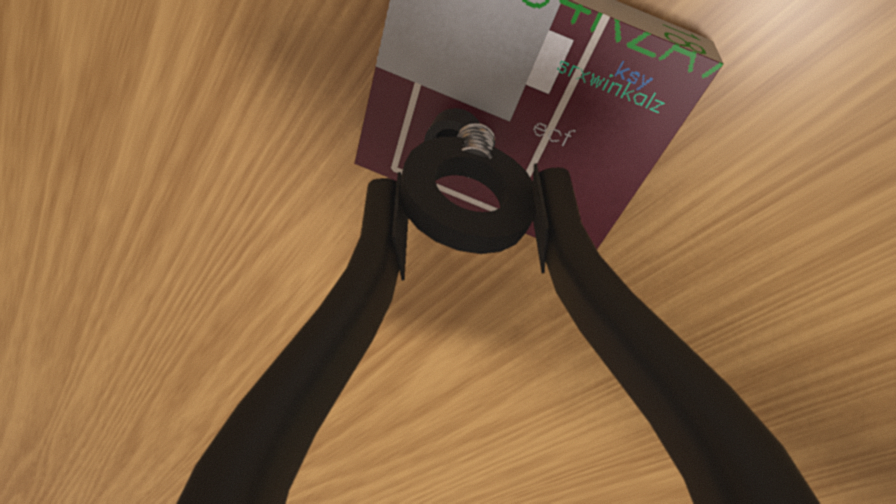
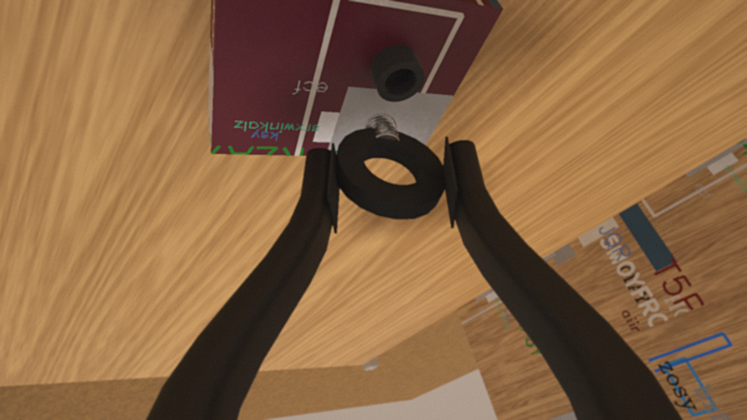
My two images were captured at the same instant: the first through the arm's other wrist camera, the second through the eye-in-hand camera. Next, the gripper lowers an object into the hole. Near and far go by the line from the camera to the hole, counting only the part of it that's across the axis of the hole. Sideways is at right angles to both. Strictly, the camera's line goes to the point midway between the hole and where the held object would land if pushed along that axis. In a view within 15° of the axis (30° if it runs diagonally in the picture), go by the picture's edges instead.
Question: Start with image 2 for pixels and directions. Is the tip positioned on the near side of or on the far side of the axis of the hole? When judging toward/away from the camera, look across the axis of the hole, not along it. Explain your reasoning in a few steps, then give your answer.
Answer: Image 2: tip at [380, 126], hole at [400, 82]
Image 1: tip at [476, 138], hole at [450, 146]
Let g be the gap along the axis, d the offset away from image 2's camera, and s the offset to the right in image 2
s ≈ -10.8 mm
In image 2 it looks 9.2 mm out along the axis: 0.7 g + 0.71 d + 0.04 s = 9.2
In image 1 it looks -4.8 mm out along the axis: 0.5 g - 0.64 d + 0.58 s = -4.8
Solving: g = 9.0 mm, d = 4.7 mm
Answer: far side
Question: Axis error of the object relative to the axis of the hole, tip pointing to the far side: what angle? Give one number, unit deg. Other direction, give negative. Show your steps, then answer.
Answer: If it were straight, the object would be seen about 48° from end-on
It's seen about 38° from end-on
Its tail end leans 48 - 38 = 10° to the near side, so its tip points to the far side
Answer: 10
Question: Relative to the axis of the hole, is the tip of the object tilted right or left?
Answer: right
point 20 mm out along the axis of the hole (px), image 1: [432, 182]
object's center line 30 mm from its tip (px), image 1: [464, 220]
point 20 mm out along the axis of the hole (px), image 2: [420, 129]
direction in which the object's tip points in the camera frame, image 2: [-0.13, -0.74, 0.66]
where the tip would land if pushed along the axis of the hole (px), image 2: [373, 106]
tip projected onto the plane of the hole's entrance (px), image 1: [482, 123]
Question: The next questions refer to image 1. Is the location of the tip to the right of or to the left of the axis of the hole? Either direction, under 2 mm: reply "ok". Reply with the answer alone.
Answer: right
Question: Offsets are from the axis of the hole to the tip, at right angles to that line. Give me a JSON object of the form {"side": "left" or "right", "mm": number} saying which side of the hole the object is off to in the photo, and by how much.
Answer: {"side": "right", "mm": 5.3}
